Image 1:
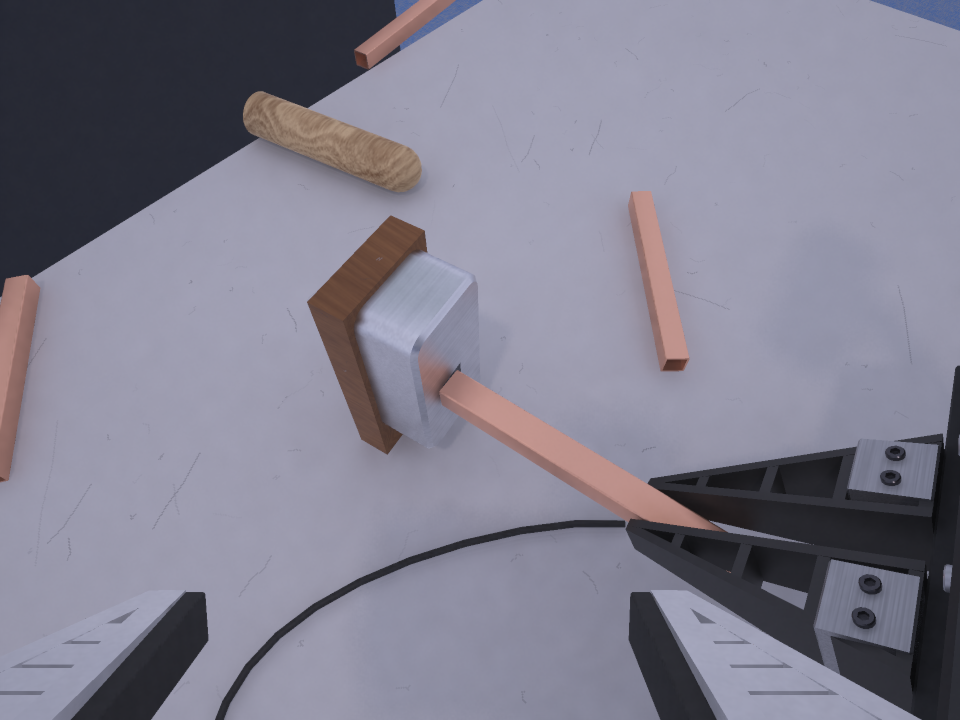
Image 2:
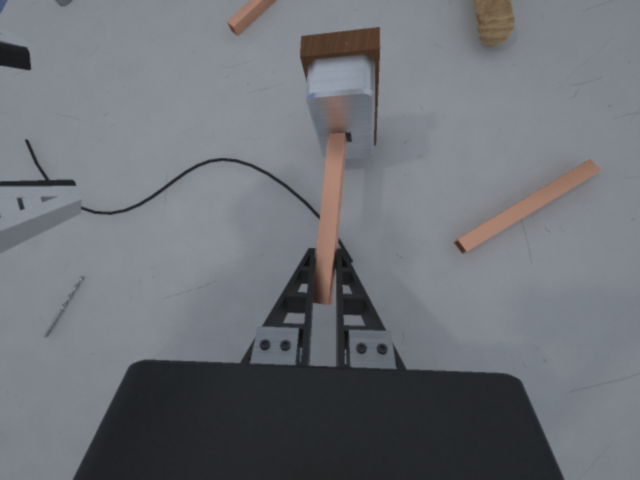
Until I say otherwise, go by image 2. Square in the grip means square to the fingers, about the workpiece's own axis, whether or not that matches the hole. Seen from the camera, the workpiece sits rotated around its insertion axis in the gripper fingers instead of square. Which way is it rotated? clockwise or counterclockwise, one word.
counterclockwise

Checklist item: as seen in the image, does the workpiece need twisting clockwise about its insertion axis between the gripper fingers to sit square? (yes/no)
Yes

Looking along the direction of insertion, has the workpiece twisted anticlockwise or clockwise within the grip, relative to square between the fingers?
anticlockwise

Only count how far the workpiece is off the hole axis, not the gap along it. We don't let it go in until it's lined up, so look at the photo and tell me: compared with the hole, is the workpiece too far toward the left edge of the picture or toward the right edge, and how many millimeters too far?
Toward the left edge, 3 mm

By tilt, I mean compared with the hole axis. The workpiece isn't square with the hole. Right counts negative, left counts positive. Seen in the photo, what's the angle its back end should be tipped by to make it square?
-4°

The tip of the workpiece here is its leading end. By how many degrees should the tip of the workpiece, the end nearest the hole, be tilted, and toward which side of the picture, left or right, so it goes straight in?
4° to the left

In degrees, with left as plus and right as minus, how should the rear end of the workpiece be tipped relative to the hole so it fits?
-4°

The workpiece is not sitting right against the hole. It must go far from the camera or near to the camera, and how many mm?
Far from the camera, by 1 mm.
